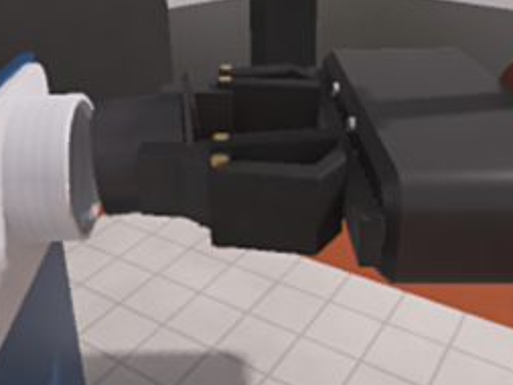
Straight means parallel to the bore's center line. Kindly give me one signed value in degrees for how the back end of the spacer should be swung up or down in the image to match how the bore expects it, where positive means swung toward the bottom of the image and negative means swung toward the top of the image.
+4.4°

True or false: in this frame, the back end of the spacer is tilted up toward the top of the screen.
True

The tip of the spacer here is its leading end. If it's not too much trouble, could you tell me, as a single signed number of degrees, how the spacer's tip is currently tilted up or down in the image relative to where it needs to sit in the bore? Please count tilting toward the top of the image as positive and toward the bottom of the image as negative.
-4.4°

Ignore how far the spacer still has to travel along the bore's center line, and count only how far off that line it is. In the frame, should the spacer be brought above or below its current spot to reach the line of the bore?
Below

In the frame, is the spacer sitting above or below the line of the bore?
Above

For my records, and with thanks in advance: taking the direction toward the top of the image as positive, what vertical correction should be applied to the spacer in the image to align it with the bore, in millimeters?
-2.6 mm
